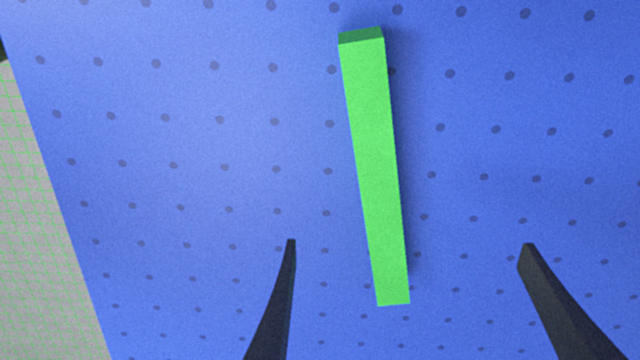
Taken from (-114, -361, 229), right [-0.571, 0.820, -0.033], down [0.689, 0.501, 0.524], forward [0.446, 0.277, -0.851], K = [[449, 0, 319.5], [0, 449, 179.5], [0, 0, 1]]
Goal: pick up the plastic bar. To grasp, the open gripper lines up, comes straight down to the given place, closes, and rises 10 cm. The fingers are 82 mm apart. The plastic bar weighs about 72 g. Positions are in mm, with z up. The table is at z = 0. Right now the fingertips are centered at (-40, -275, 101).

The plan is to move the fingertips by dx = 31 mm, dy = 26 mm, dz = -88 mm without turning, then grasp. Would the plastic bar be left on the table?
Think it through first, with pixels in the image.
Open fingertips: (315, 204) and (456, 206)
Their height above the table: 12 mm
Way in: clear.
The fingers overlap it by 10 mm from their tips.
Width at the pads: 22 mm
Once gripped, the pads press on it about 10° from head-on.
Weight: about 72 g
Center of mass: (378, 185), 13 mm horizontally from the middle of where it's gripped
The pads can hold that.
Answer: No.
